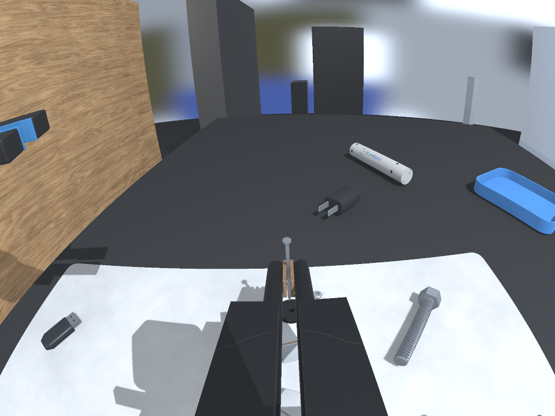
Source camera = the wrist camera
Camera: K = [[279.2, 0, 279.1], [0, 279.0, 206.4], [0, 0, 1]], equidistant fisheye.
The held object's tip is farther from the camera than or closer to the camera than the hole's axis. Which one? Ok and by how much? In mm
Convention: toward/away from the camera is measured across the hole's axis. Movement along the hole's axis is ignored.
farther, 1 mm
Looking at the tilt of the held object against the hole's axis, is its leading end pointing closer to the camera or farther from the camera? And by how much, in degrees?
0°
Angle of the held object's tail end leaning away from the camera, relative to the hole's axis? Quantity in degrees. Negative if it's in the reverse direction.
0
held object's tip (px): (289, 300)
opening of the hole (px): (291, 309)
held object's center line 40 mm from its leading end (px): (287, 249)
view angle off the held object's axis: 40°
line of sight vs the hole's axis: 38°
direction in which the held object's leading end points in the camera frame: [0.05, 0.86, 0.51]
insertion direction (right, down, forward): [0.05, 0.86, 0.51]
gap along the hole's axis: 8 mm
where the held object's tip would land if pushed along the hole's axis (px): (290, 308)
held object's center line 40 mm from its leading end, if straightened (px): (287, 249)
